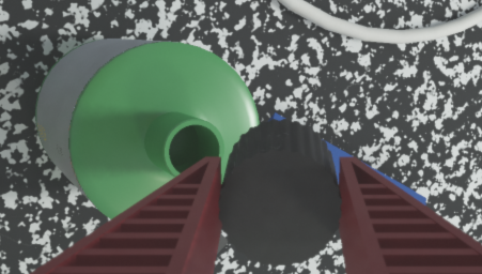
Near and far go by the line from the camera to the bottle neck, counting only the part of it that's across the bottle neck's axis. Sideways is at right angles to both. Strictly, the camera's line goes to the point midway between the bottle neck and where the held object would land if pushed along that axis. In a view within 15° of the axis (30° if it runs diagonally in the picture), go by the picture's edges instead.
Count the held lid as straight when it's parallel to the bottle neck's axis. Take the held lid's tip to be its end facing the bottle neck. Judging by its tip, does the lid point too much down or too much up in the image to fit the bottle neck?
up
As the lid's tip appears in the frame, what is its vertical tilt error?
Tip tilted up
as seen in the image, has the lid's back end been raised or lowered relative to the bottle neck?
it's been lowered.
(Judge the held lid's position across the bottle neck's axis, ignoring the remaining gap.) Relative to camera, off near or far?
Far
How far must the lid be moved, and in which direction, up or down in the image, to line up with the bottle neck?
3 mm down
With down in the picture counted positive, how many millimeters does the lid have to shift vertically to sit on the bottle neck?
3 mm
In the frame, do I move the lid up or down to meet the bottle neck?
down
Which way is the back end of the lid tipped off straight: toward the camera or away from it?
The back end is tipped toward the camera.
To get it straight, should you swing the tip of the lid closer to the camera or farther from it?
closer
